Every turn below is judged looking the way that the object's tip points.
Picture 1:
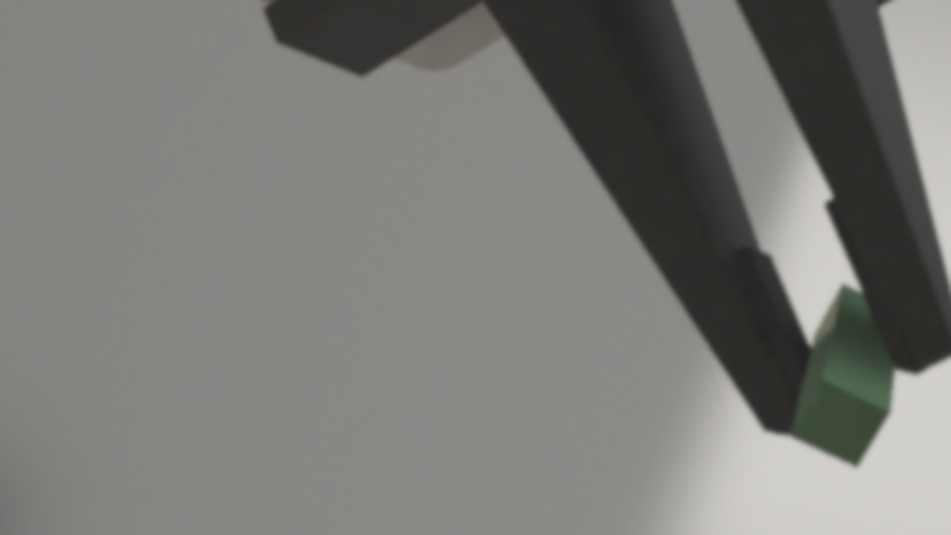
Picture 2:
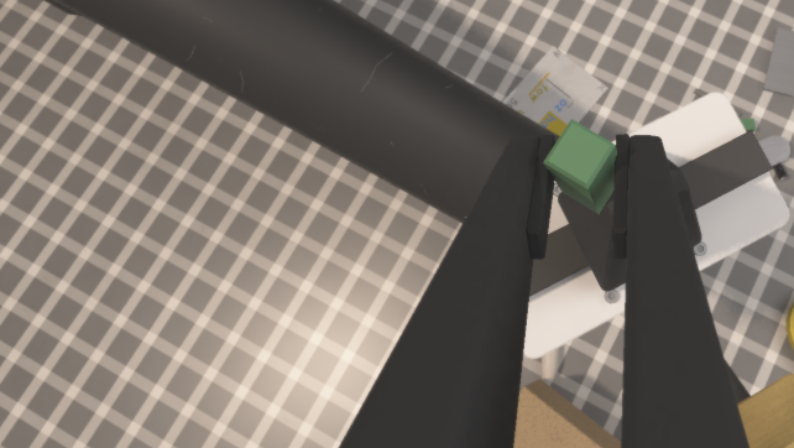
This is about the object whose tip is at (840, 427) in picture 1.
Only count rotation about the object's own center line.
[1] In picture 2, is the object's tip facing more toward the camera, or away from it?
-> away
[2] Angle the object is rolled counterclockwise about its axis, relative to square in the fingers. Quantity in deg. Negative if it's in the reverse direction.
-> -32
